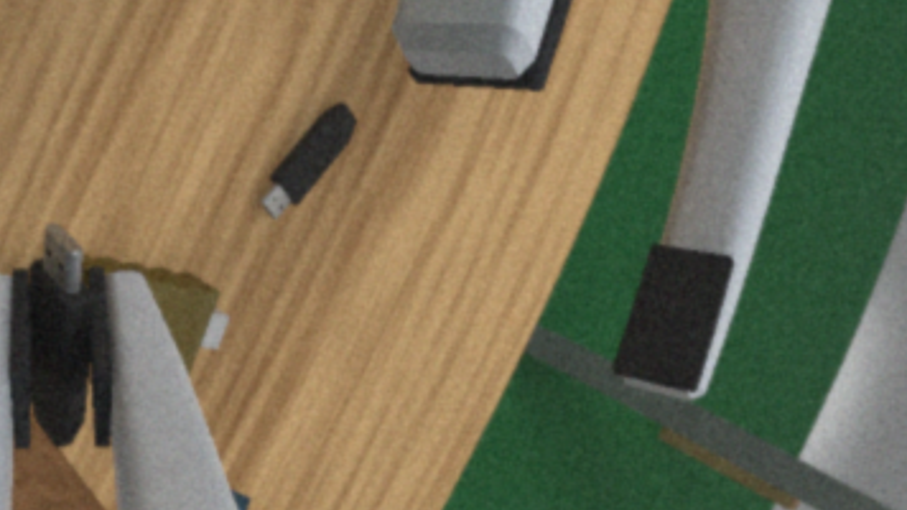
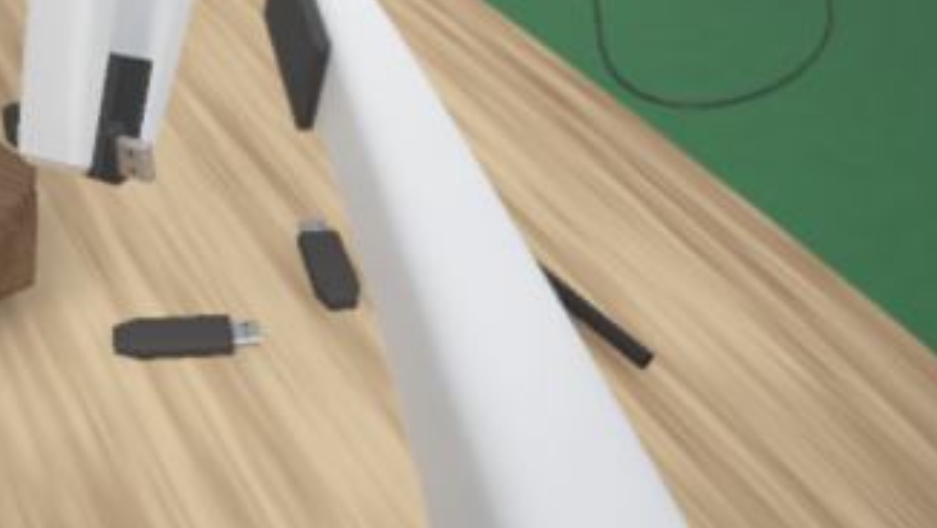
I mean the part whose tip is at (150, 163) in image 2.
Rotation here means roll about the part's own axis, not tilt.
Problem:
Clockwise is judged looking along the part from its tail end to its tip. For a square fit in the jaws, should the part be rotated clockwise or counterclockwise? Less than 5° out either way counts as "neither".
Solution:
Counterclockwise
